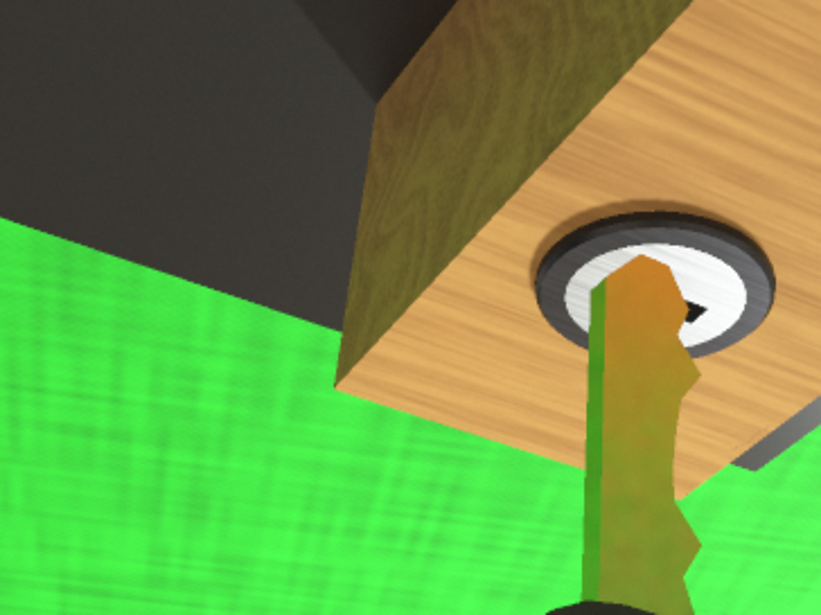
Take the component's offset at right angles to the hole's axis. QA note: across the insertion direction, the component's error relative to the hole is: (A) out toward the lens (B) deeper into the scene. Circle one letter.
A

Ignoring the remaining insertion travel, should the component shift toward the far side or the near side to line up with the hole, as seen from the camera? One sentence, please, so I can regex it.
It should shift toward the far side.

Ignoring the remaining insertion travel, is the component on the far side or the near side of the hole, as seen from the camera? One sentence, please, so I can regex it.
It is on the near side.

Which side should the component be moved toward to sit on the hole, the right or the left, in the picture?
right
